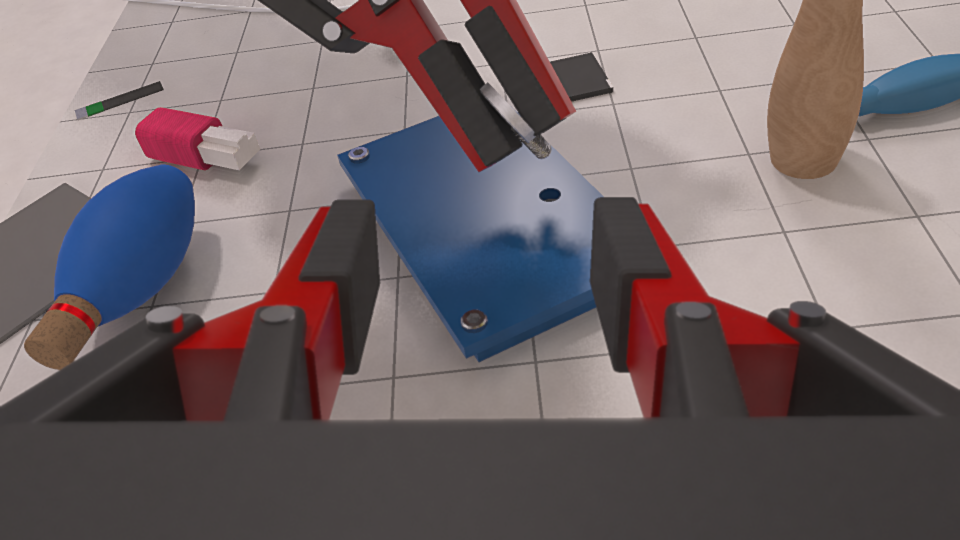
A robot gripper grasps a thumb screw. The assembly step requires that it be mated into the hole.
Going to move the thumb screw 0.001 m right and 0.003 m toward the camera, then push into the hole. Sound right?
No. Swing the thumb screw's rear end 22.9 degrees right and 20.0 degrees away from the camera, pivoting on its leading end. Then make that move, and slide it straight in.

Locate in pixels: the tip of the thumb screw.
[543, 151]

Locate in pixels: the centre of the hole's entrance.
[549, 194]

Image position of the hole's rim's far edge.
[549, 187]

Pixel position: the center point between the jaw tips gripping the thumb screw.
[528, 141]

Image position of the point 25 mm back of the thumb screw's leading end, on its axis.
[499, 103]

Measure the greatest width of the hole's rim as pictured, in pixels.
22 px

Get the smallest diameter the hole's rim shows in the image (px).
14 px

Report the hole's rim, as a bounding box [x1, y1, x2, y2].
[538, 187, 560, 202]

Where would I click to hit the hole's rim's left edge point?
[538, 195]

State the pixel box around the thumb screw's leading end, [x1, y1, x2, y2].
[535, 143, 551, 159]

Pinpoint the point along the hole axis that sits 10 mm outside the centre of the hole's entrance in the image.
[547, 165]

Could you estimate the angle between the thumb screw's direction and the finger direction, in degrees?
51.4 degrees

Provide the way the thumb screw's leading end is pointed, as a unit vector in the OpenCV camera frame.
[0.50, 0.36, 0.79]

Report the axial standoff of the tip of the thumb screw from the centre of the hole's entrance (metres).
0.013 m

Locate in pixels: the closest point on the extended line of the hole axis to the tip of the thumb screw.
[546, 158]

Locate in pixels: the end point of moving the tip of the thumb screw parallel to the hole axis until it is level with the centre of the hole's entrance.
[546, 187]

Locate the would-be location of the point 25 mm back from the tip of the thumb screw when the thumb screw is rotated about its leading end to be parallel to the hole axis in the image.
[536, 69]
